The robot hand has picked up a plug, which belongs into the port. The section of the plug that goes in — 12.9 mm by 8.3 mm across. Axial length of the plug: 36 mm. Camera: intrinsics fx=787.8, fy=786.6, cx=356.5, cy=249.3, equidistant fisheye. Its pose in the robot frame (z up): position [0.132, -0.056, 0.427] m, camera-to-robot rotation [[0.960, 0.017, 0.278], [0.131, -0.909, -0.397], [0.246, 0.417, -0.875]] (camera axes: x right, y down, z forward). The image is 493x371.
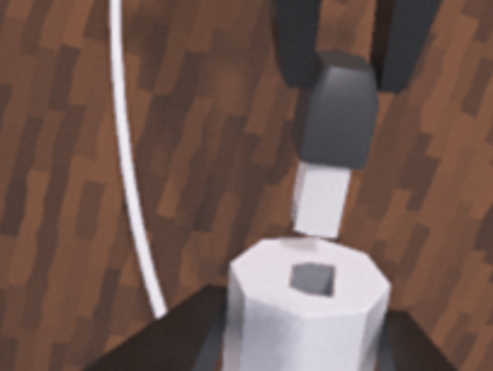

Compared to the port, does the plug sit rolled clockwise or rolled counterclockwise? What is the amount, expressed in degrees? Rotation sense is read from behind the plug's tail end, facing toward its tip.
11° counterclockwise
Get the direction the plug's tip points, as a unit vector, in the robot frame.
[-0.05, -1.00, -0.08]
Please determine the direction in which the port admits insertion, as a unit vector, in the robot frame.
[0.00, -1.00, -0.07]
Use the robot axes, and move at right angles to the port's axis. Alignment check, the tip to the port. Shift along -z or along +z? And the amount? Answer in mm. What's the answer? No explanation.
4 mm +z
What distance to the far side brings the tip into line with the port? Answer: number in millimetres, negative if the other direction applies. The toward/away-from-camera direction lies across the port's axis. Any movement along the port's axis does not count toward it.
-4
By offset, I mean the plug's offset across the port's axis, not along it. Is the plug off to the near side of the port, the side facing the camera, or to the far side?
far
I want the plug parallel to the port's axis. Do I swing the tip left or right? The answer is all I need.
right
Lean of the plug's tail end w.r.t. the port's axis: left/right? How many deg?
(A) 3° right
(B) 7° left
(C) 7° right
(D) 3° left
A
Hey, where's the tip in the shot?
[312, 222]
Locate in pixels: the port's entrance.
[312, 278]
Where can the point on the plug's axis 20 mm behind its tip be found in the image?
[329, 134]
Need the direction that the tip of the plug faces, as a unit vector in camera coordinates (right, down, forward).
[-0.20, 0.87, 0.45]
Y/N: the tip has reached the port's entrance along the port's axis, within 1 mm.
no
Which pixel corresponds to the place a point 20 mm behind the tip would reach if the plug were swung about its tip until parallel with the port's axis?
[324, 133]
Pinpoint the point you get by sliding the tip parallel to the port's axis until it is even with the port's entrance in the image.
[305, 268]
